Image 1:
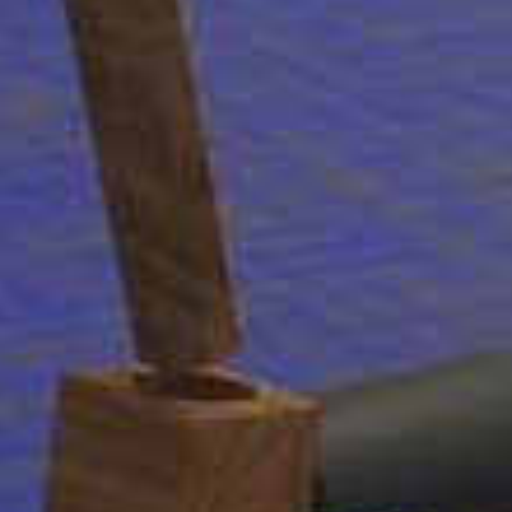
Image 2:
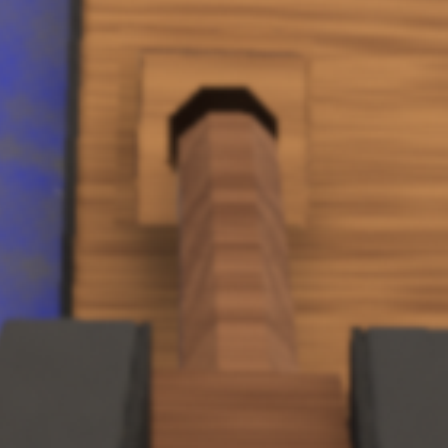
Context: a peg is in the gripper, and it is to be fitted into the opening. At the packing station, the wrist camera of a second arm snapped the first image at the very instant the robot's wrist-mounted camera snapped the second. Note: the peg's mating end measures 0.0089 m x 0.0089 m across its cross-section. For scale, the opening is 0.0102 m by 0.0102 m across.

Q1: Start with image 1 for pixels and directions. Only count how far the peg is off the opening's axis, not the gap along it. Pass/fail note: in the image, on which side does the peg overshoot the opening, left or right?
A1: Left
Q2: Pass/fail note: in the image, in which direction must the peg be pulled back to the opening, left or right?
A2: Right
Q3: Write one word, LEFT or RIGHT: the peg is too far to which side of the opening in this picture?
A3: LEFT
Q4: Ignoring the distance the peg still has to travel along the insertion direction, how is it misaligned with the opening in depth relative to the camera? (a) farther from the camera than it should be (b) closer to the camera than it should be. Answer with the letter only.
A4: b
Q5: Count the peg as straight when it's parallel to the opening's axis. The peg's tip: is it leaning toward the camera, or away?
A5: away
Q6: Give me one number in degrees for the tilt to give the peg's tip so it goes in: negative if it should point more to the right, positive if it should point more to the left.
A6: +16.3°
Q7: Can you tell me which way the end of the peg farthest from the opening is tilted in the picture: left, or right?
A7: Left
